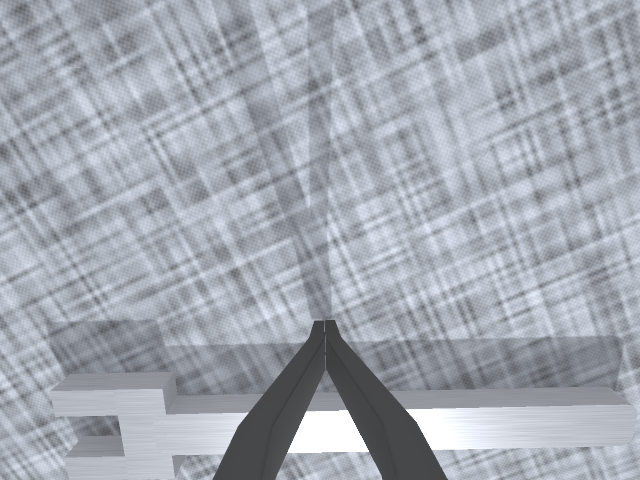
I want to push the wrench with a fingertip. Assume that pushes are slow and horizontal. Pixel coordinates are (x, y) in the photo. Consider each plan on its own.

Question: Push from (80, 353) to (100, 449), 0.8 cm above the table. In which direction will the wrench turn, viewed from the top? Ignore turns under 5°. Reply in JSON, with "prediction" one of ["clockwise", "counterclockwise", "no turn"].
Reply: {"prediction": "counterclockwise"}

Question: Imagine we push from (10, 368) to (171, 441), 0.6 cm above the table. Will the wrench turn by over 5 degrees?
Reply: Yes.

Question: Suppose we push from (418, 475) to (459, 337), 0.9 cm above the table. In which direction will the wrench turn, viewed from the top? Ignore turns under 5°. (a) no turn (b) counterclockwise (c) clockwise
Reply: b
